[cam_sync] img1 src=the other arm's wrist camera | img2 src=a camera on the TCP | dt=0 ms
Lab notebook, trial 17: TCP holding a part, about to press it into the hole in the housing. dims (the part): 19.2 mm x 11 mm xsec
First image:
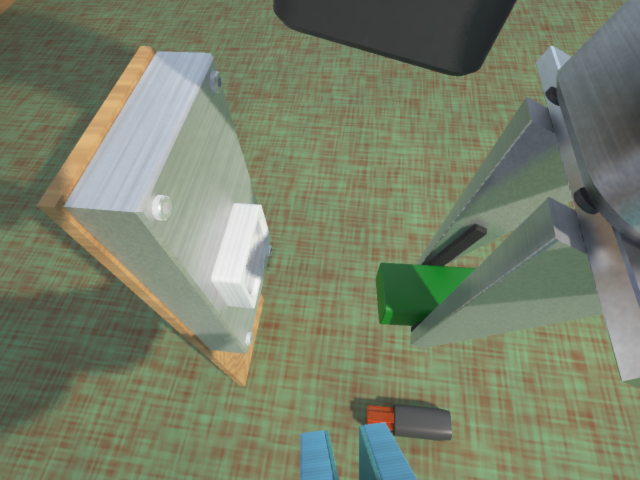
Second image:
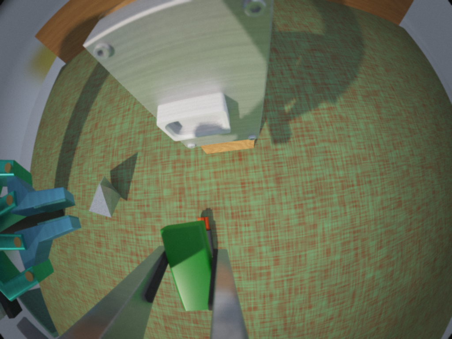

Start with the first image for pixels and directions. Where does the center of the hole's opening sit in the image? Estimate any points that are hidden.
(257, 257)
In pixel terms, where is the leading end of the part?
(379, 292)
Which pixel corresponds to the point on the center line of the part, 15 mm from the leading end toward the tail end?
(423, 295)
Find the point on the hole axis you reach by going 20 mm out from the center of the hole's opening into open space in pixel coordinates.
(311, 261)
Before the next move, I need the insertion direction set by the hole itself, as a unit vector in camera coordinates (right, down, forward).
[-0.99, -0.08, 0.10]
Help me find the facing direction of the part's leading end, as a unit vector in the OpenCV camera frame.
[-1.00, -0.06, -0.03]
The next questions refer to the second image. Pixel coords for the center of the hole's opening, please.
(195, 128)
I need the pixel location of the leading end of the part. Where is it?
(182, 224)
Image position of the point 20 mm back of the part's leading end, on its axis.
(192, 265)
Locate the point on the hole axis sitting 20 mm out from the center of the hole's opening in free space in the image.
(197, 168)
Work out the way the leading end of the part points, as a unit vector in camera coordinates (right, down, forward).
[-0.19, -0.97, 0.11]
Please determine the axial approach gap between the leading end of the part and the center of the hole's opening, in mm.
44.7
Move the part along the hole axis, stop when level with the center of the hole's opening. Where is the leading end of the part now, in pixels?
(178, 131)
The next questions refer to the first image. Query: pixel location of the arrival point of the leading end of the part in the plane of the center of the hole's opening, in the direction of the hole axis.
(251, 280)
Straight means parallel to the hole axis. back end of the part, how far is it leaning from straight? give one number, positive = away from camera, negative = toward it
+7°
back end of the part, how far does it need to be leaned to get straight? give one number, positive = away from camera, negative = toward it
-7°
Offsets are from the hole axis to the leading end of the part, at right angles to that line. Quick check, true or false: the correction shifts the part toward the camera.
False
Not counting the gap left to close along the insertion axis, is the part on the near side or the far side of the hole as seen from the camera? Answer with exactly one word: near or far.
near
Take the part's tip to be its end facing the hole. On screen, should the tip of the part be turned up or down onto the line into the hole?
up
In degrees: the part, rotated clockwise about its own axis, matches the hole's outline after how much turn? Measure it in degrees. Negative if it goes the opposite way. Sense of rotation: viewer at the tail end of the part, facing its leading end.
-7
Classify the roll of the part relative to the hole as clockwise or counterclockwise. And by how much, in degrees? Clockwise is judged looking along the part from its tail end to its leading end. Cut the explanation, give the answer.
7 degrees clockwise
